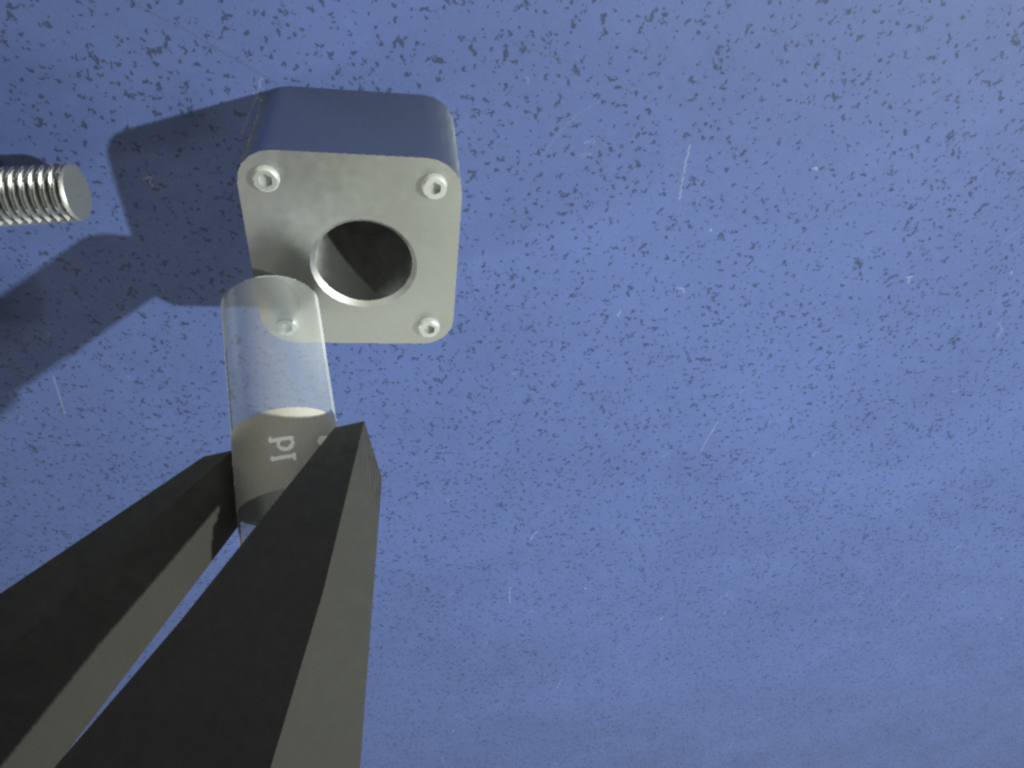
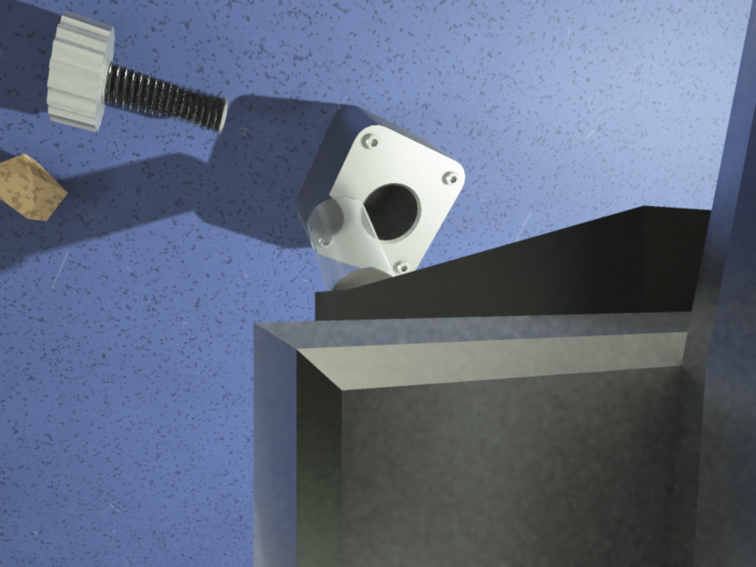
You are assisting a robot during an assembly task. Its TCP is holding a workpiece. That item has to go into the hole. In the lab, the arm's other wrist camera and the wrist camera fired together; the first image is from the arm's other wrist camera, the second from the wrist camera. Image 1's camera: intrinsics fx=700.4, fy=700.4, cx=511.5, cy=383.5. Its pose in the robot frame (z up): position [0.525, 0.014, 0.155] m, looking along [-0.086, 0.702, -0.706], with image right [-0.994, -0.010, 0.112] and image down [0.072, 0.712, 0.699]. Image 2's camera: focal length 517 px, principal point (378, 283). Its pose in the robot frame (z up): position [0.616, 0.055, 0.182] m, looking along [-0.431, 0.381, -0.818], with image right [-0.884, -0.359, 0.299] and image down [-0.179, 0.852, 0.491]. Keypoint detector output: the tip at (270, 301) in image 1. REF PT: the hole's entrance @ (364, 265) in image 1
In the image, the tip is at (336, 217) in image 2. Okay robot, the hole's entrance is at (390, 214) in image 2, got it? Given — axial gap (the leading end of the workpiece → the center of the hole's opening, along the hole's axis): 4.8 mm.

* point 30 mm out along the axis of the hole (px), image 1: (357, 361)
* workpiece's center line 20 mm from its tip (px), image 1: (279, 384)
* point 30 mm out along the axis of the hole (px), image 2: (423, 254)
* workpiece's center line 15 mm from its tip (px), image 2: (348, 251)
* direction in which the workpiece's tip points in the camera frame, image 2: [-0.30, -0.75, 0.59]
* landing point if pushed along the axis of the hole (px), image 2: (332, 212)
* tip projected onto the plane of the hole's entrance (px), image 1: (273, 287)
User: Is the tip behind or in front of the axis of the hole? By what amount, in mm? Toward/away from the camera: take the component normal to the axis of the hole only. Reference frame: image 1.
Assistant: 10 mm behind
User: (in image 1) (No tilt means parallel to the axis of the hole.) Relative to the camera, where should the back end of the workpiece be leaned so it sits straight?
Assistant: Toward the camera
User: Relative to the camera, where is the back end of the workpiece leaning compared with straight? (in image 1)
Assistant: Away from the camera
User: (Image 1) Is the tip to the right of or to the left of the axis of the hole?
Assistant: left
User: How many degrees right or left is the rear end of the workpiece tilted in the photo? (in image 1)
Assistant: 13° right.
